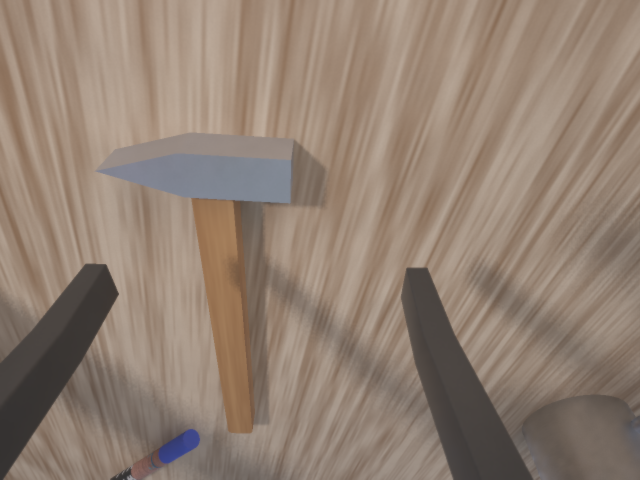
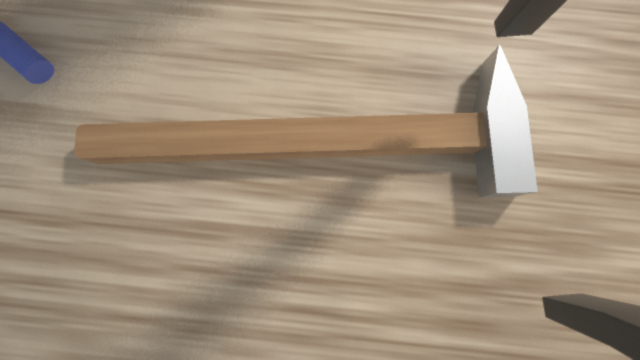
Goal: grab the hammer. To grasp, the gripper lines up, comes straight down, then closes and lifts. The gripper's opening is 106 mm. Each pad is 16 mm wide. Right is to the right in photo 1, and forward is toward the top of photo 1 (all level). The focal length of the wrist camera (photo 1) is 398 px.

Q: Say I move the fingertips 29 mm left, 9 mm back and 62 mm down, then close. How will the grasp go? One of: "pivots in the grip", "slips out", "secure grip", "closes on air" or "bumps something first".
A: secure grip
